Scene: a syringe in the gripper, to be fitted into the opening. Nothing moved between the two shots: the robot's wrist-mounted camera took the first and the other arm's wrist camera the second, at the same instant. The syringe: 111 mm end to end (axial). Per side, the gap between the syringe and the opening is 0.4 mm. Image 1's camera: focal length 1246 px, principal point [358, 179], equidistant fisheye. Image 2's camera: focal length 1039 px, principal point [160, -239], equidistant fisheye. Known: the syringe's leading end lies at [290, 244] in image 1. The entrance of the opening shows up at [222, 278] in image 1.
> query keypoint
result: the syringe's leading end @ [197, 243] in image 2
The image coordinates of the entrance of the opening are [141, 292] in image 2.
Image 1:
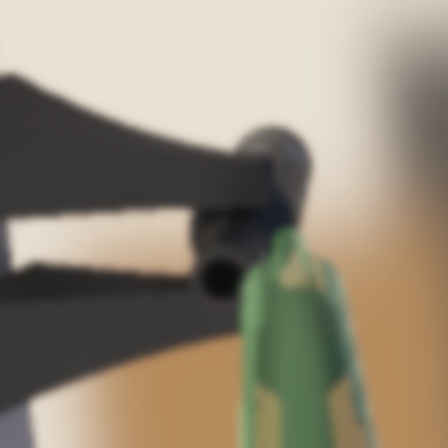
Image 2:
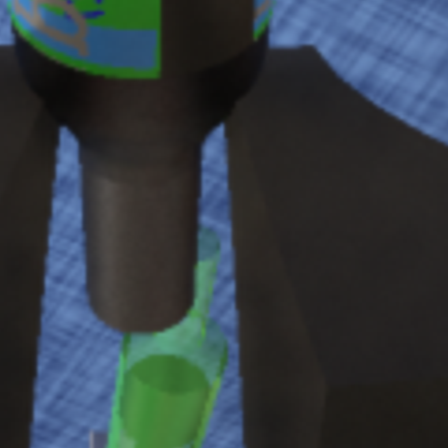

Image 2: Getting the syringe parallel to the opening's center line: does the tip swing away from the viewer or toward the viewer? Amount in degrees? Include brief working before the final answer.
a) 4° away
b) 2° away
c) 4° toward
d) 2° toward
Tip at [197, 243]
30 mm back along its center line: [166, 388]
If it were straight, that would be at [188, 405]
The difference has a component of 15.3 px away from the viewer
At about 7.02 px/mm, that's 15.3 / 7.02 = 2.2 mm
Its back end leans asin(2.2 / 30) = 4° that way, so its tip points toward the viewer
So: a
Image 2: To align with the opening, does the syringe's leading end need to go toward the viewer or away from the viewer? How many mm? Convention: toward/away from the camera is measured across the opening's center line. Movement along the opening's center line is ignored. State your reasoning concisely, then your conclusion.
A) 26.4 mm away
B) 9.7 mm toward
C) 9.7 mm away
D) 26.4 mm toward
Image 2: tip at [197, 243], opening at [141, 292]
Image 1: tip at [290, 244], opening at [222, 278]
Let g be the gap along the axis, d the offset away from image 2's camera, and s the offset to the right in image 2
s ≈ 4.9 mm
In image 2 it looks -4.8 mm out along the axis: 0.61 g - 0.79 d + 0.03 s = -4.8
In image 1 it looks 6.2 mm across the axis (right is positive): 0.88 d - 0.48 s = 6.2
Solving: g = 4.5 mm, d = 9.7 mm
So: B
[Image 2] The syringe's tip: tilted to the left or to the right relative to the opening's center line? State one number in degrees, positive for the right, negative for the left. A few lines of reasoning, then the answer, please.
Tip at [197, 243]
30 mm back along its center line: [166, 388]
If it were straight, that would be at [188, 405]
The difference has a component of 22.5 px to the left
At about 8.82 px/mm, that's 22.5 / 8.82 = 2.6 mm
Its back end leans asin(2.6 / 30) = 5° that way, so its tip points to the right
So: 5
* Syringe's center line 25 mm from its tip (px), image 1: [296, 313]
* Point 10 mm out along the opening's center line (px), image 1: [214, 298]
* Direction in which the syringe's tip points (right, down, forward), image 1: [-0.08, -0.25, 0.97]
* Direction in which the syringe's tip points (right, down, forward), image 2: [0.09, -0.88, -0.46]
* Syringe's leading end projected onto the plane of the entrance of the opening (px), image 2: [199, 211]
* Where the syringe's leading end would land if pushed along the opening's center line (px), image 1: [291, 237]
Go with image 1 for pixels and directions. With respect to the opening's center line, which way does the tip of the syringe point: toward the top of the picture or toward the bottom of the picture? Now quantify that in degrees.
Up, 5°
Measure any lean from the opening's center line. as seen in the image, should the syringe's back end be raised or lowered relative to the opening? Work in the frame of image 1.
it should be raised.
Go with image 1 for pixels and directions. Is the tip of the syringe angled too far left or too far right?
Too far left
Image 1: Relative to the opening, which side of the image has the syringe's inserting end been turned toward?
Left
